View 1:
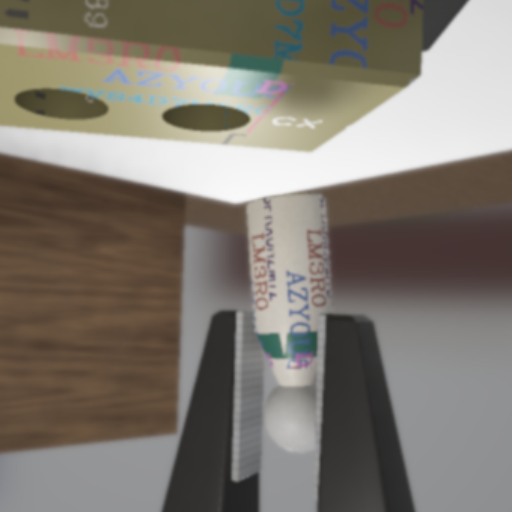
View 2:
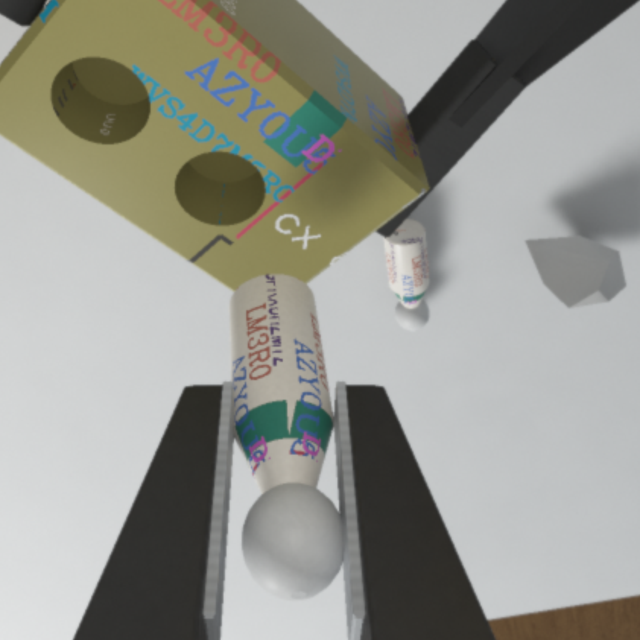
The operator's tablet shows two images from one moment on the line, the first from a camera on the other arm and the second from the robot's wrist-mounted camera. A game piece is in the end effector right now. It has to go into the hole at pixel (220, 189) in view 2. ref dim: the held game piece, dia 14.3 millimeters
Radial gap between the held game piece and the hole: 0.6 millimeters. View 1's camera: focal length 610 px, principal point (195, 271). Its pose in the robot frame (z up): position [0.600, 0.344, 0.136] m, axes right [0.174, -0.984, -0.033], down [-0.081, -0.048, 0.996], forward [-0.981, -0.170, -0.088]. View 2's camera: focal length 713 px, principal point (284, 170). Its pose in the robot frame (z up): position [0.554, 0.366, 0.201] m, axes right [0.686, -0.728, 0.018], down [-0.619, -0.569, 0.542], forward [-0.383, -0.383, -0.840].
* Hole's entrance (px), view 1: (206, 118)
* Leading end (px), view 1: (285, 199)
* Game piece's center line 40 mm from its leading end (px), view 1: (299, 420)
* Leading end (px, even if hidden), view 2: (271, 302)
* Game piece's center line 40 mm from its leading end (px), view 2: (294, 547)
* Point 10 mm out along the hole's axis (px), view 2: (215, 226)
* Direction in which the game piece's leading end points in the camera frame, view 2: [-0.08, -0.59, 0.80]
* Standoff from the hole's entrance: 12.4 mm
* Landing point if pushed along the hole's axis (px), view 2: (272, 254)
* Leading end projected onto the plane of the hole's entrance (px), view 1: (287, 133)
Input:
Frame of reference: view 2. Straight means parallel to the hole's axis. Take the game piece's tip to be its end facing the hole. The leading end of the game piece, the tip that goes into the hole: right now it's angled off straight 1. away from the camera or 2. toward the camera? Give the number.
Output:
2
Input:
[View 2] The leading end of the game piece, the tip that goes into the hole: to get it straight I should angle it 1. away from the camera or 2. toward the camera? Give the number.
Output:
1
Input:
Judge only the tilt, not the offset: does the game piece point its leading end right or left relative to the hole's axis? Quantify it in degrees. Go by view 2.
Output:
Left, 5°
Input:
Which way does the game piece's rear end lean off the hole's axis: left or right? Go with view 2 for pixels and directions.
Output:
Right
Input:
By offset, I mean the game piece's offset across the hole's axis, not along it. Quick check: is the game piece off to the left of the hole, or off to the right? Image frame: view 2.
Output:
It's off to the right.
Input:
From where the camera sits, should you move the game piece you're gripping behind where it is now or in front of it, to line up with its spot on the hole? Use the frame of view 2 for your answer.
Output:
In front
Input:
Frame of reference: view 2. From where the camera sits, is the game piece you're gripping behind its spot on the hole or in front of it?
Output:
Behind
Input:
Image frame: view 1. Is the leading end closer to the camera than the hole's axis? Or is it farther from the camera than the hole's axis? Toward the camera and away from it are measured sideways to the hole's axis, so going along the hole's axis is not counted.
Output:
Farther
